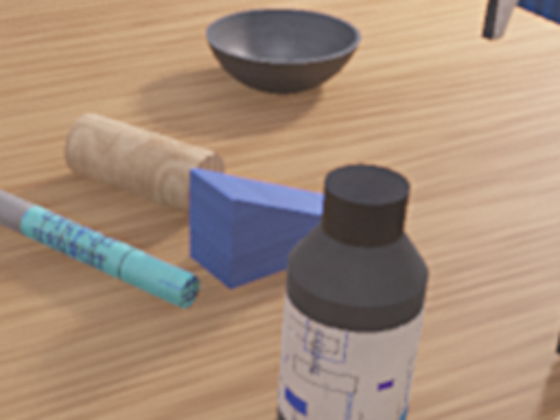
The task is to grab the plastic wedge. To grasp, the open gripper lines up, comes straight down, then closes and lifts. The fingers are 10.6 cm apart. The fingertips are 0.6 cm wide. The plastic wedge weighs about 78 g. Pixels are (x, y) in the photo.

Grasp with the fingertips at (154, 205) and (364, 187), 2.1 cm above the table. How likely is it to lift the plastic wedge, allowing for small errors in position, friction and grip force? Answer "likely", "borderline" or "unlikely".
unlikely
